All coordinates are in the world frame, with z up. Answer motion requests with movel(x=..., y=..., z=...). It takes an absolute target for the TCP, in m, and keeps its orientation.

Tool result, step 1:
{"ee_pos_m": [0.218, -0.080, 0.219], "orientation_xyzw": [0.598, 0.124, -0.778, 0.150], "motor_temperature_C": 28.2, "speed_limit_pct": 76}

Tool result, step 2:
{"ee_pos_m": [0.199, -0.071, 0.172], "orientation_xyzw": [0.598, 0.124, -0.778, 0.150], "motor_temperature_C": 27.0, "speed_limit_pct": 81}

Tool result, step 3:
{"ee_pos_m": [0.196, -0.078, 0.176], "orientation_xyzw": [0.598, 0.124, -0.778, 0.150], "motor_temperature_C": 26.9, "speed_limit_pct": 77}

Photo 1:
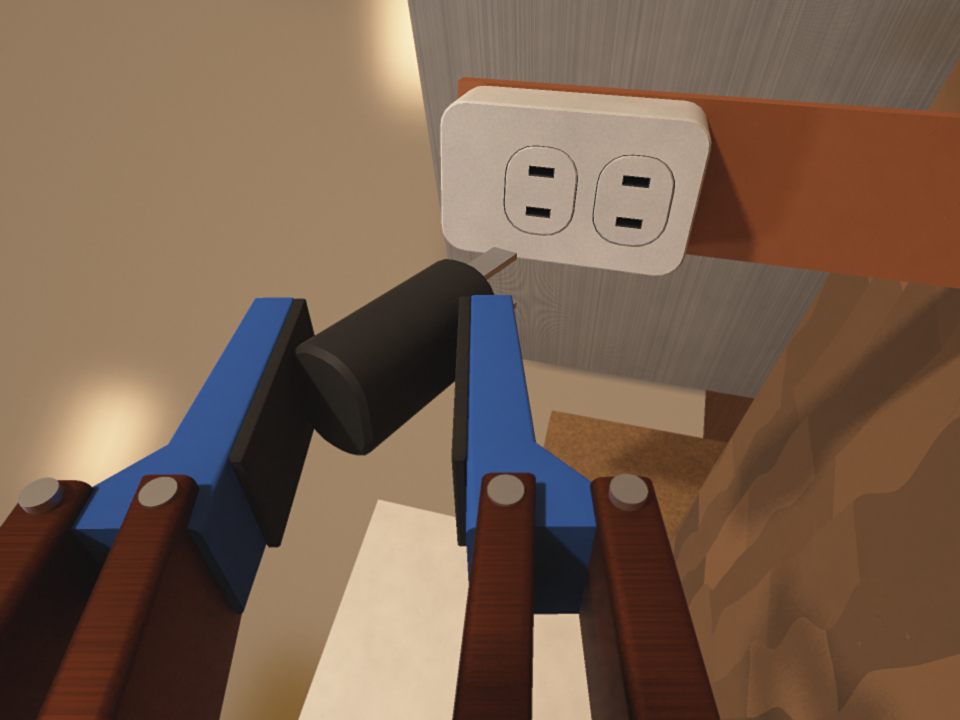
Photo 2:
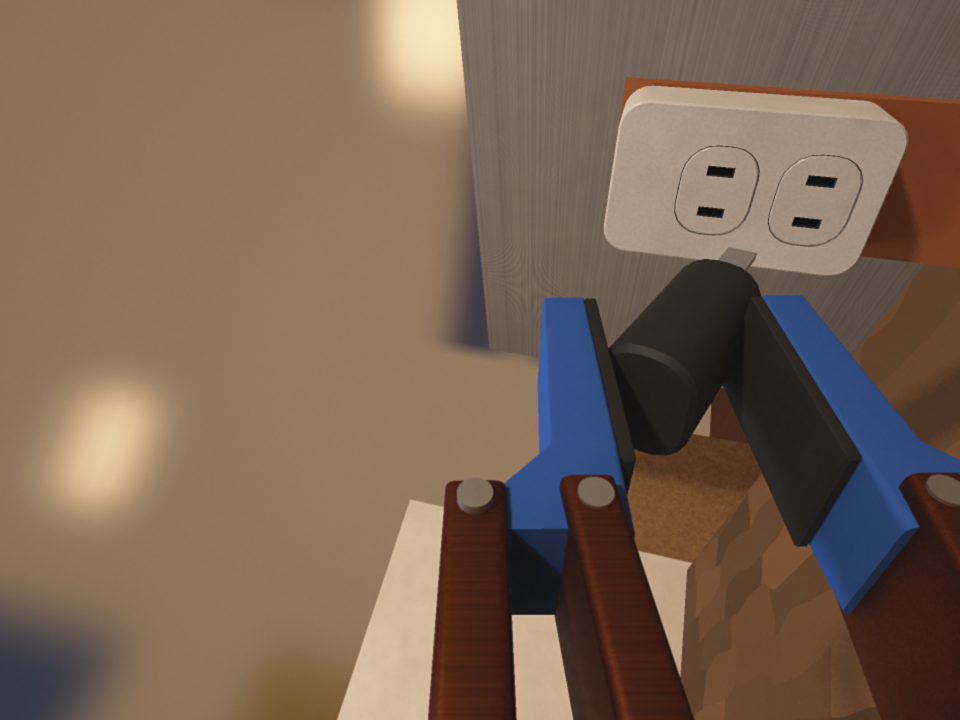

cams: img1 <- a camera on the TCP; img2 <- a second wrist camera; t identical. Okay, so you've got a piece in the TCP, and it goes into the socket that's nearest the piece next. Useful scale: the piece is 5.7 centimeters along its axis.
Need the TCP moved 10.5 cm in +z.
movel(x=0.196, y=-0.078, z=0.281)
